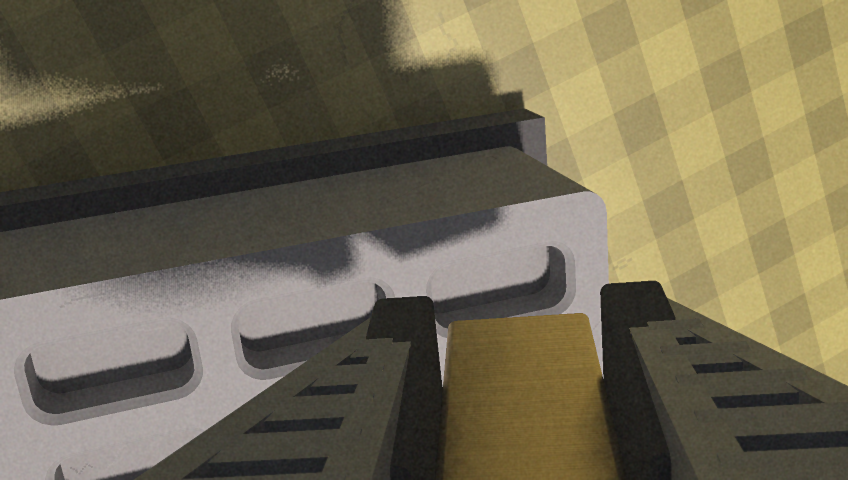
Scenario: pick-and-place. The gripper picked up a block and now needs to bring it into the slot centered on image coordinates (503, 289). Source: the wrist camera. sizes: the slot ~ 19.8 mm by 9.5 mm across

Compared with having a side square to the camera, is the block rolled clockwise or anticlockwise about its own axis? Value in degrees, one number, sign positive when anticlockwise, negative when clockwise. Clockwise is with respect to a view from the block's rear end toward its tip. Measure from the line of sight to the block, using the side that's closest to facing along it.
0

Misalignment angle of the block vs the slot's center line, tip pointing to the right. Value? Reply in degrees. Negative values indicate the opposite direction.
20

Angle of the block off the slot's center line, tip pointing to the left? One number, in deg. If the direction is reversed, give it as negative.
-20

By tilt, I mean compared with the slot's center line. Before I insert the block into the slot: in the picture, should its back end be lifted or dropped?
Lifted

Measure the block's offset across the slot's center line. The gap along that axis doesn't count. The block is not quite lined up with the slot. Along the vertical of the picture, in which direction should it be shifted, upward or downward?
Downward

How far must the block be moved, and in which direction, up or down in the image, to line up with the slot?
2.7 mm down

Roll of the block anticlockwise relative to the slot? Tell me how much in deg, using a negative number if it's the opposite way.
0

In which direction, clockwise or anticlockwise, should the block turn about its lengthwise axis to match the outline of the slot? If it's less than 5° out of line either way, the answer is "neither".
neither
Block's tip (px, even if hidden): (518, 335)
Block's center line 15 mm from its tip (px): (523, 403)
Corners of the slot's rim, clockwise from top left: (431, 271), (567, 244), (570, 306), (438, 335)
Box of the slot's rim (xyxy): [431, 244, 570, 335]
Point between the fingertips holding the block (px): (521, 378)
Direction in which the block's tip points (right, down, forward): [0.06, -0.35, 0.93]
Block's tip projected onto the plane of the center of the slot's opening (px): (462, 276)
